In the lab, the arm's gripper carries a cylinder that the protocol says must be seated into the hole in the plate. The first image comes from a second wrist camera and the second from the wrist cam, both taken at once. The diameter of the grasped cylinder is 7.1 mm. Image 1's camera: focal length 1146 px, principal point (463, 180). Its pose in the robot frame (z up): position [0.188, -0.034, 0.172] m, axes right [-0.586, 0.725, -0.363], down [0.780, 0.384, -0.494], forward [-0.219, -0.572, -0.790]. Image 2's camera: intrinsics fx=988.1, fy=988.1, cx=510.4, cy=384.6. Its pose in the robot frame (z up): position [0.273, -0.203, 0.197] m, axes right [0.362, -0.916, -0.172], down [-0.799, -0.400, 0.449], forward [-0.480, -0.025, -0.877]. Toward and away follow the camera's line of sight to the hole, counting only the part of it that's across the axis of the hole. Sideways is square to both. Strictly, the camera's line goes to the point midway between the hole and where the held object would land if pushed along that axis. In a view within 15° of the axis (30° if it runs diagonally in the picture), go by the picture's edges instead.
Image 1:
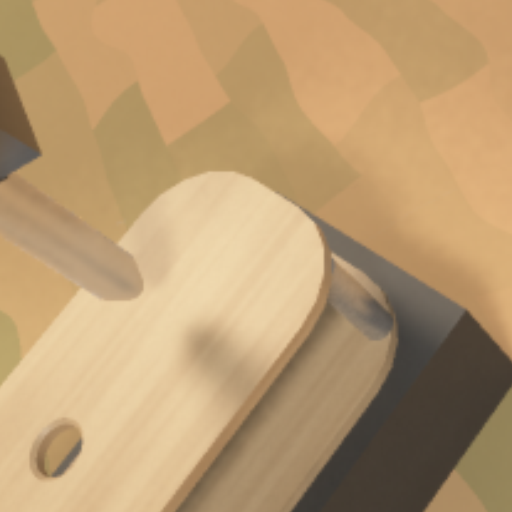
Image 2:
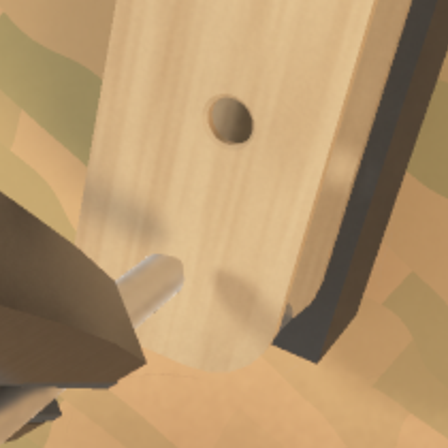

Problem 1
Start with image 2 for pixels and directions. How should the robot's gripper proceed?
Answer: Tilt the cylinder's back end 3° to the far side, pivoting on its leading end. Shift the cylinder 14.0 mm toward the top of the picture and 18.6 mm to the near side. Then slide it straight in.
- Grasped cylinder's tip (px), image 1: (134, 289)
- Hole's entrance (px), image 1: (56, 449)
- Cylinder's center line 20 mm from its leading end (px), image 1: (31, 220)
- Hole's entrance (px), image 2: (228, 122)
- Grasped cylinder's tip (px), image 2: (173, 265)
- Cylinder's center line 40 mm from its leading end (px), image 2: (37, 374)
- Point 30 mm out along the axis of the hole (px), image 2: (131, 172)
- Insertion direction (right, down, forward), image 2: [0.17, -0.45, 0.88]
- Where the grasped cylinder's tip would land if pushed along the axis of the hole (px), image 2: (195, 249)
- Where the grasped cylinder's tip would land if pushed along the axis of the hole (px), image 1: (166, 312)
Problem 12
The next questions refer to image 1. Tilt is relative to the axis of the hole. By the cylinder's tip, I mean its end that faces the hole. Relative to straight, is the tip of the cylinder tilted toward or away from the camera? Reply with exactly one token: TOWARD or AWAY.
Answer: TOWARD
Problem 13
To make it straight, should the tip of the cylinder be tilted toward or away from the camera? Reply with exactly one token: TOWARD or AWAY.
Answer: AWAY
